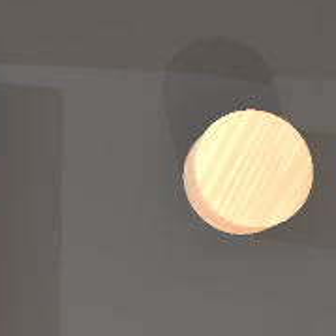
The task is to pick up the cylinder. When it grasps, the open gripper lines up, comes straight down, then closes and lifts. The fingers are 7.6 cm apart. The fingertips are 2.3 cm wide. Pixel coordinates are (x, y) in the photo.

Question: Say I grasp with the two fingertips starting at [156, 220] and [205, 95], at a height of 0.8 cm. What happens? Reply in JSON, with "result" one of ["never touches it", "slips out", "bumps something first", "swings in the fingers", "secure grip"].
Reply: {"result": "slips out"}
